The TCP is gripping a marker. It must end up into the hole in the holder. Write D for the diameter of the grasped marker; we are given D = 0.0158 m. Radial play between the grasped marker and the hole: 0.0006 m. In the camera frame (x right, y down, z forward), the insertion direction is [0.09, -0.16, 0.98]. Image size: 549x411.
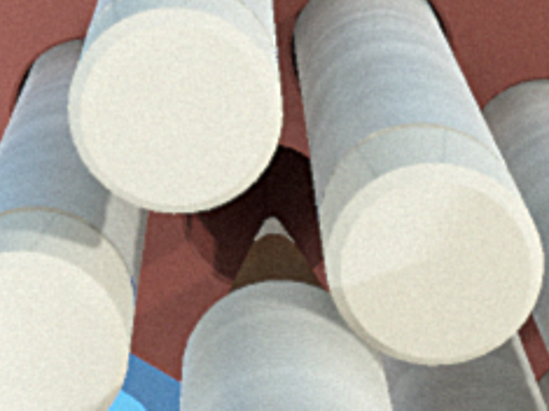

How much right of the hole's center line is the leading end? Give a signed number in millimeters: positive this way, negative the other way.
1

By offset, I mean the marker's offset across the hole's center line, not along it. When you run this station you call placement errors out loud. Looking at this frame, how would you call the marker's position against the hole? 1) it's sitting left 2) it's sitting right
2

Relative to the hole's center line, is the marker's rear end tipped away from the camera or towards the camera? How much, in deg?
2° towards

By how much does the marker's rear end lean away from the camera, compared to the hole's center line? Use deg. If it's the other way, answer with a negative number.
-2

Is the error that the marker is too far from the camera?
No

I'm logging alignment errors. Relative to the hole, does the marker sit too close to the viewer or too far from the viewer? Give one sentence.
It sits too close to the viewer.
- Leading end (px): (272, 225)
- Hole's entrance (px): (262, 216)
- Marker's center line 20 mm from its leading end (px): (277, 306)
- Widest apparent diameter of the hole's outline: 154 px
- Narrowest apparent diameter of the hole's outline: 144 px
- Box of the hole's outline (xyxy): [186, 143, 339, 288]
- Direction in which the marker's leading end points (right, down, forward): [0.09, -0.12, 0.99]
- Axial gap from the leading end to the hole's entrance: 16 mm
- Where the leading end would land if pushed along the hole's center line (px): (268, 168)
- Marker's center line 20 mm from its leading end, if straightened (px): (277, 315)
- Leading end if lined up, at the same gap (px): (265, 278)
